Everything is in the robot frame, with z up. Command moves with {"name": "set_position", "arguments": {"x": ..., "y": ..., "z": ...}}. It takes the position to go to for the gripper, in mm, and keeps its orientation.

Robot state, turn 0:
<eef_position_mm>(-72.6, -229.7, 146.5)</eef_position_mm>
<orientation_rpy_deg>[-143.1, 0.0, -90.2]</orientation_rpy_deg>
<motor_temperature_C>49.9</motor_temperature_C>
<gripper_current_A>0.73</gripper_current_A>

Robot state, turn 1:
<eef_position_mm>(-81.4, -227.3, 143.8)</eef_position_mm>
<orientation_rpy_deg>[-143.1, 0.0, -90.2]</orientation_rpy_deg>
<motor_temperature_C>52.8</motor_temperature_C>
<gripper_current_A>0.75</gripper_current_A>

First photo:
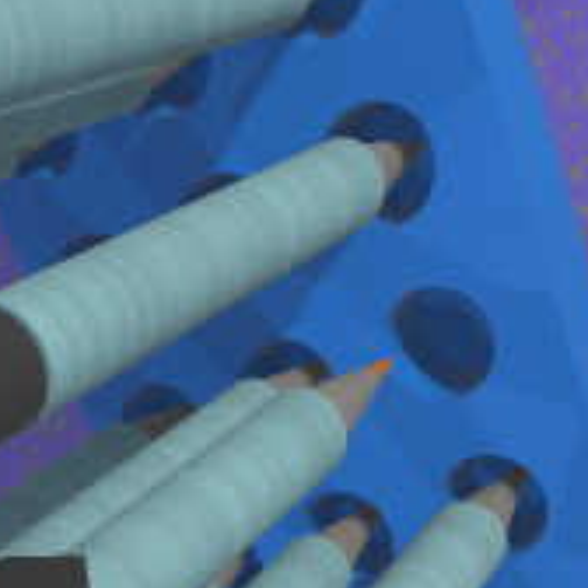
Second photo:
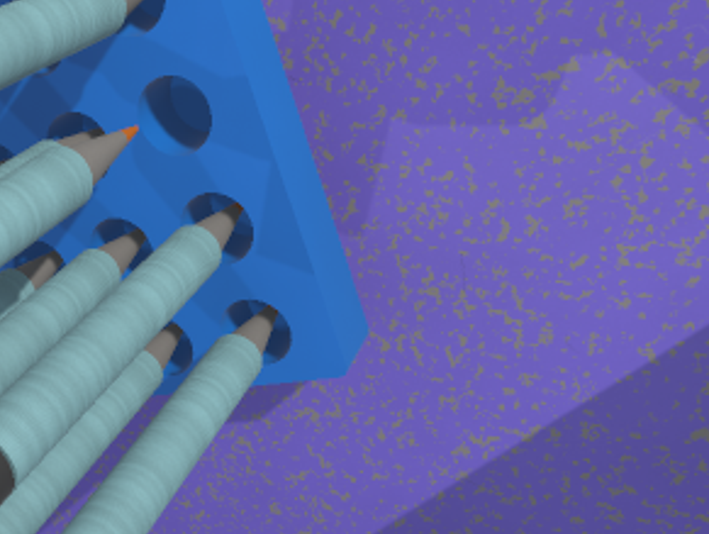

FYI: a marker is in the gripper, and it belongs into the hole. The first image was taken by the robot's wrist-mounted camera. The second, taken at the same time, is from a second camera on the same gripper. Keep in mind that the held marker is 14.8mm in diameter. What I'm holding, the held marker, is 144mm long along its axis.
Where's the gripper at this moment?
(-81.4, -227.3, 143.8)
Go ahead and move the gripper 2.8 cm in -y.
{"name": "set_position", "arguments": {"x": -81.4, "y": -255.3, "z": 143.8}}
